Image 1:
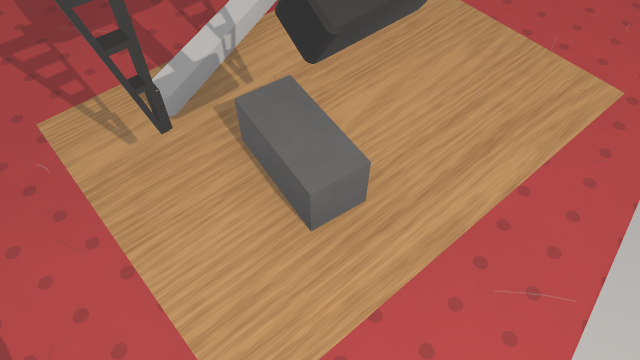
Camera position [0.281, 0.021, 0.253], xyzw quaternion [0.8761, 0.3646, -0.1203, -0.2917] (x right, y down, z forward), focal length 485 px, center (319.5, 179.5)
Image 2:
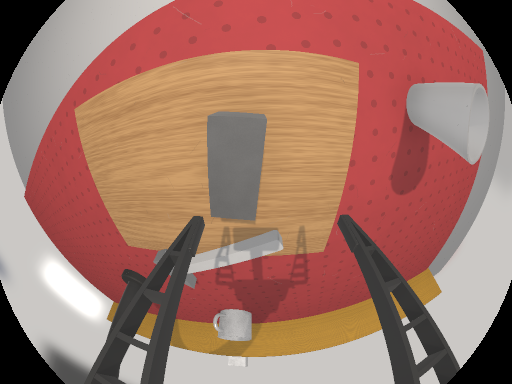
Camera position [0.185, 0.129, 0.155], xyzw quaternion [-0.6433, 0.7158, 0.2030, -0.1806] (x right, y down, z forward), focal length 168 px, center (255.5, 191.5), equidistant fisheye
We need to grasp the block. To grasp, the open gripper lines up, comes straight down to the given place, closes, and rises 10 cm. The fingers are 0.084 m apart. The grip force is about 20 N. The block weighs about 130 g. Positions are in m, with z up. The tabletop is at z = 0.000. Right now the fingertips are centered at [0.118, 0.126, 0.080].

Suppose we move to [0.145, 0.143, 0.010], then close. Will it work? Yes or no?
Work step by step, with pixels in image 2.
Open fingertips: [199, 147] and [292, 146]
Their height above the table: 0.010 m
Way in: clear.
The fingers overlap it by 0.029 m from their tips.
Width at the pads: 0.042 m
Once gripped, the pads press on it about 10° from head-on.
Weight: about 130 g
Center of mass: [236, 165], 0.015 m horizontally from the middle of where it's gripped
The pads can hold that.
Answer: Yes
